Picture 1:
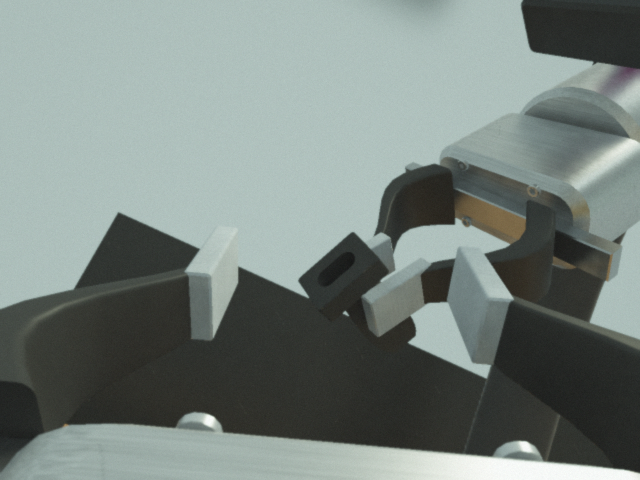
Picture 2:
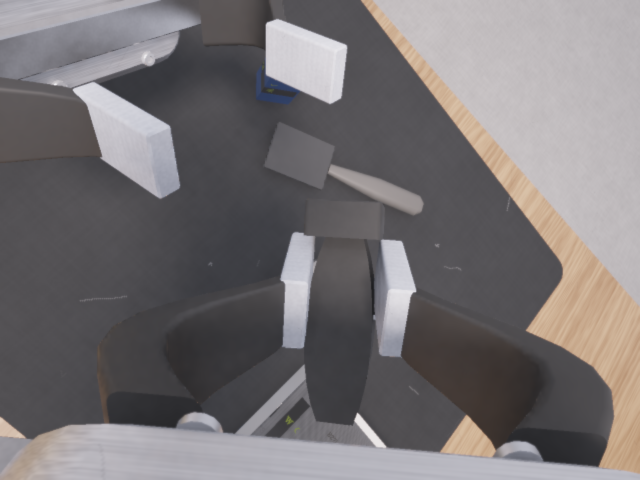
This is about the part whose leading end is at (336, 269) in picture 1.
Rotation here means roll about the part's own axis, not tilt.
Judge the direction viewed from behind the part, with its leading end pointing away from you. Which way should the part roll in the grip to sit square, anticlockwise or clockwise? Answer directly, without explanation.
Clockwise
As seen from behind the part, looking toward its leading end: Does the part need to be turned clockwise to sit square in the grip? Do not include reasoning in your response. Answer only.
Yes
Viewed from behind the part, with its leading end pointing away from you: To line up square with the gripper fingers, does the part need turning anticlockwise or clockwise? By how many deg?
Clockwise, 8°
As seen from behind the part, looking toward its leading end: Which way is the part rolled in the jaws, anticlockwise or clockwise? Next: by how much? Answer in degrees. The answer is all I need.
Anticlockwise, 8°
